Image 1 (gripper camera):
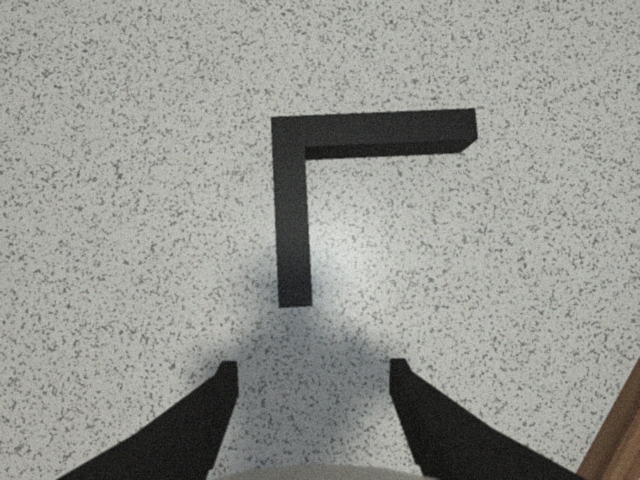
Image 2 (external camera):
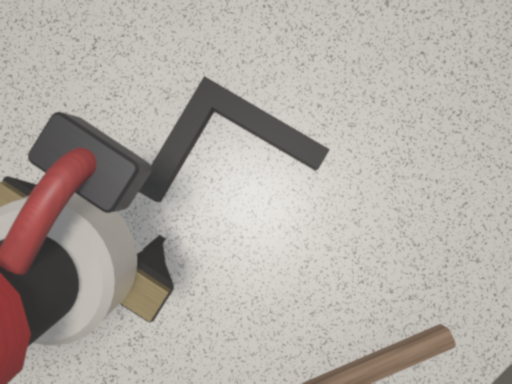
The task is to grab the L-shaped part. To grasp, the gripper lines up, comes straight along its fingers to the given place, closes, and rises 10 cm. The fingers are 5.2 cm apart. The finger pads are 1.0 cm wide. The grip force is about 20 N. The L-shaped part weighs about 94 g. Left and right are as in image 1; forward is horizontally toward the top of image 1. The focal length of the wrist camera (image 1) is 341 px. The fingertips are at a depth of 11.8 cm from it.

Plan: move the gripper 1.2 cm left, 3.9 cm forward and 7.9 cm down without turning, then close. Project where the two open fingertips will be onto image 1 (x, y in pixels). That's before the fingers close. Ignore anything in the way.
(249, 266) and (337, 266)

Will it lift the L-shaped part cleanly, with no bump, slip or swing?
Yes.

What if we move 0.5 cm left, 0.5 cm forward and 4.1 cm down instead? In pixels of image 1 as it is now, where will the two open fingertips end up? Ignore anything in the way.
(247, 338) and (358, 336)

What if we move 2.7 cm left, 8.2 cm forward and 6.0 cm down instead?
(215, 186) and (311, 186)

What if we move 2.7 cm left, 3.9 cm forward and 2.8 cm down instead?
(192, 265) and (312, 264)

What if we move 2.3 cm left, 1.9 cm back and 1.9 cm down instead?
(190, 411) and (322, 409)
